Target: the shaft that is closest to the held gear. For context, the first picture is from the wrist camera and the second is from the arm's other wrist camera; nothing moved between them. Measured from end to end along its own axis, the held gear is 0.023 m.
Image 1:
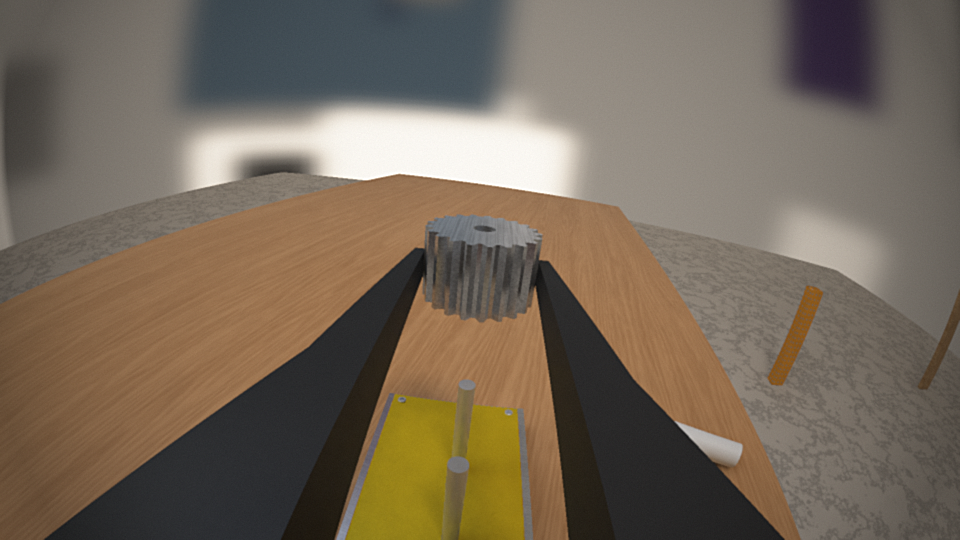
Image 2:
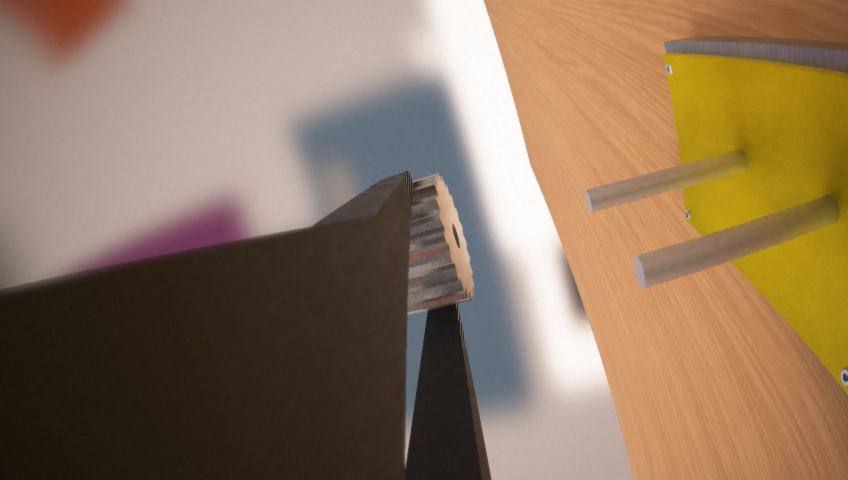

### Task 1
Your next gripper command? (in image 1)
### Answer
It's lined up and straight, so push it straight on.
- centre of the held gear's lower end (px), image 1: (477, 294)
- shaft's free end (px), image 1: (467, 384)
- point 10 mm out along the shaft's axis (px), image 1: (469, 364)
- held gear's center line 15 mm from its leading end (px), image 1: (481, 253)
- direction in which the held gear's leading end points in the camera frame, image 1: [-0.10, 0.93, 0.34]
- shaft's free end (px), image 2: (588, 201)
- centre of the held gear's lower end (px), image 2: (456, 235)
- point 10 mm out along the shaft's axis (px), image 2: (554, 210)
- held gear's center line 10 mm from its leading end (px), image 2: (423, 245)
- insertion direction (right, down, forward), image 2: [0.94, -0.25, -0.22]
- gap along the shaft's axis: 38.9 mm
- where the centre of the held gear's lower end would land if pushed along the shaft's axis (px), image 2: (588, 201)
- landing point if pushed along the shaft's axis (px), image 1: (467, 384)
